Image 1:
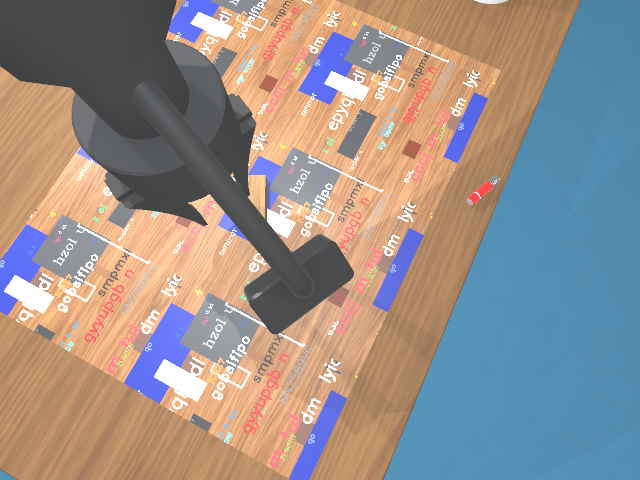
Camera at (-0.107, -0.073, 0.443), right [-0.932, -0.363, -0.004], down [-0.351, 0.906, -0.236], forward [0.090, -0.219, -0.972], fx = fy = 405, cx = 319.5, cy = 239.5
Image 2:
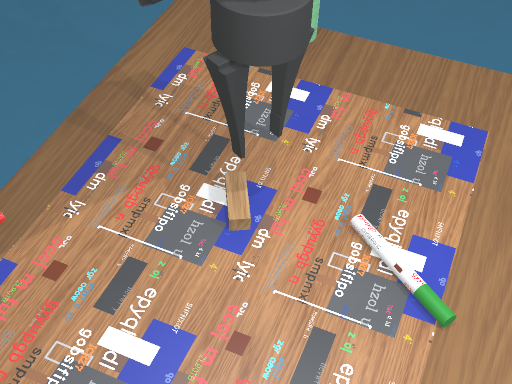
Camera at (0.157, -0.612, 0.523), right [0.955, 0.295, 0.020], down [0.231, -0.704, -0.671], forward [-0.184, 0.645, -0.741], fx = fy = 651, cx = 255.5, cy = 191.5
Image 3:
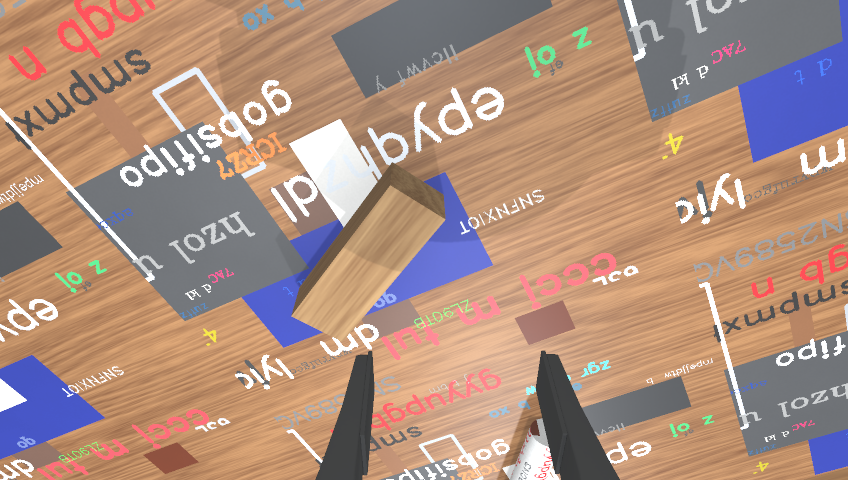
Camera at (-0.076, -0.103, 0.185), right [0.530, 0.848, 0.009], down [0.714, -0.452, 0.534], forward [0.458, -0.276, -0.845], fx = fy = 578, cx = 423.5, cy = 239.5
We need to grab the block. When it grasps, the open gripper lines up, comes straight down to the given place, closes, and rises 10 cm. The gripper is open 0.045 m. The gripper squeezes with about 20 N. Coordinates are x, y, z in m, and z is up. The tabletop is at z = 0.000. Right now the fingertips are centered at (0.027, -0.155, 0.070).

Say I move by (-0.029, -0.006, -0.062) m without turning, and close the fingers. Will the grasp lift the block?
Yes.
